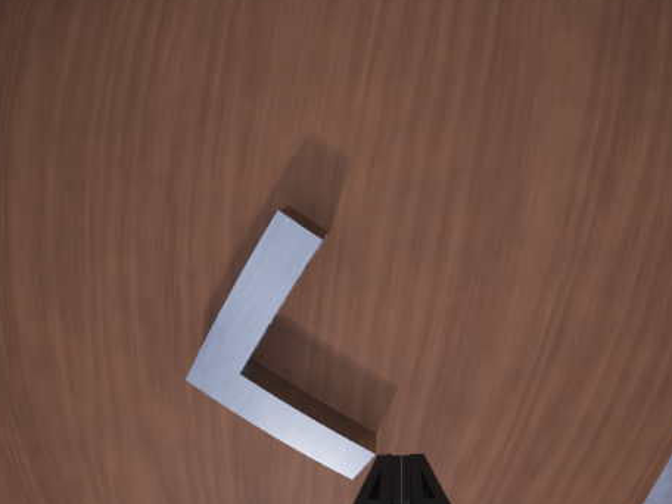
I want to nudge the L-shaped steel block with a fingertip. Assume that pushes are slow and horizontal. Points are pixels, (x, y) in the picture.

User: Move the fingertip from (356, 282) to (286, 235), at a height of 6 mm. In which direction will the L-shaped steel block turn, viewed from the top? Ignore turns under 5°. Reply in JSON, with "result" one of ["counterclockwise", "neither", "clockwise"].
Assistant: {"result": "counterclockwise"}
